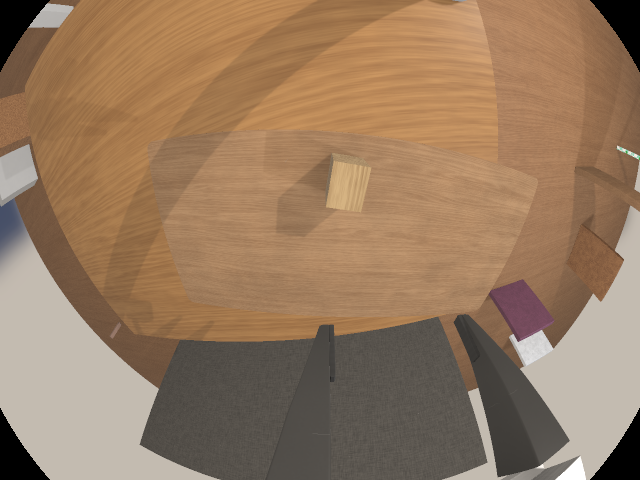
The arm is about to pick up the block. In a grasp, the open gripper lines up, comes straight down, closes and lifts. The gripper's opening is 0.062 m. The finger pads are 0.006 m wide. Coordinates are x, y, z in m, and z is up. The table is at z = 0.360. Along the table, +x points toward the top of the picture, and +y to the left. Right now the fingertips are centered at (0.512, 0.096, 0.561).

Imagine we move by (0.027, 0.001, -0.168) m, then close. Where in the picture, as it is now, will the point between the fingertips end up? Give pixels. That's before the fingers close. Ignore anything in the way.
(357, 171)

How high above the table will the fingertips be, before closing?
0.032 m

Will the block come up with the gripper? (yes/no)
yes

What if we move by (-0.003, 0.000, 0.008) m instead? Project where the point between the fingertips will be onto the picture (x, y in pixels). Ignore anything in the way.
(402, 342)

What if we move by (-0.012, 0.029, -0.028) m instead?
(335, 300)
